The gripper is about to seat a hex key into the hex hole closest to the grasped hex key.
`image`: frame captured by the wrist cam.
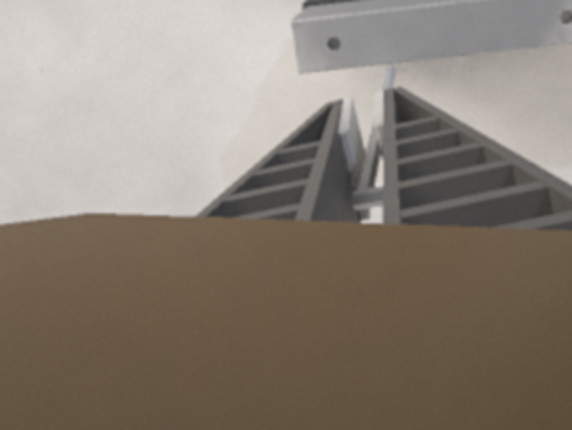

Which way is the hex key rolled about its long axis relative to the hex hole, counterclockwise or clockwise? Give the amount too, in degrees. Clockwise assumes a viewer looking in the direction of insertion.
Unclear from this view: probably between 13° clockwise and 26° counterclockwise. I'd look again from closer, or from another side.
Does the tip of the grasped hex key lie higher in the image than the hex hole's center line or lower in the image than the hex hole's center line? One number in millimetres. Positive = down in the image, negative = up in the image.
+6.5
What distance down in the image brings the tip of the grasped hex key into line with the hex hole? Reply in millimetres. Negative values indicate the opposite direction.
-6.5
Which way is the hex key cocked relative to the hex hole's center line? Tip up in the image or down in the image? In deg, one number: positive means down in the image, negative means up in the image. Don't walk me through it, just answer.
-5
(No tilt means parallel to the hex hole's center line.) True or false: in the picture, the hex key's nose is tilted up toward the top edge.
True
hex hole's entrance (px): (333, 43)
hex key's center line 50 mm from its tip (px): (372, 159)
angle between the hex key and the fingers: 8°
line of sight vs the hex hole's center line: 14°
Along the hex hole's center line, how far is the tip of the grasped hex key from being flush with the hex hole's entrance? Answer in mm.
Unclear from nearly end-on: about 0 to 3 mm. A look from the side would help.
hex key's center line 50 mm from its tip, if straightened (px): (374, 135)
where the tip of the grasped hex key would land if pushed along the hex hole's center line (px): (390, 70)
